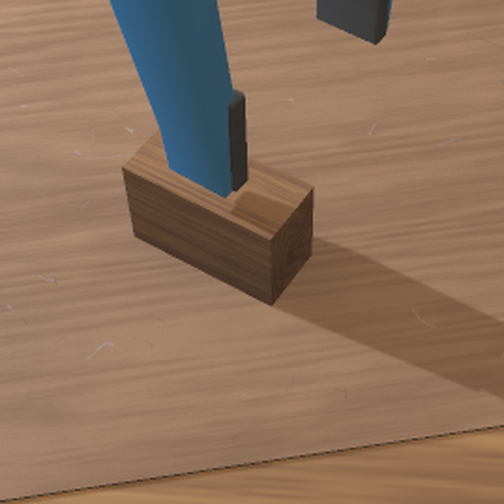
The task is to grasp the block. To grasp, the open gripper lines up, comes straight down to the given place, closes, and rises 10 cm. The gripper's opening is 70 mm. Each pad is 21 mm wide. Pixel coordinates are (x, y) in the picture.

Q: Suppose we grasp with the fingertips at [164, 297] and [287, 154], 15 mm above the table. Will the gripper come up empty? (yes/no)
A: no
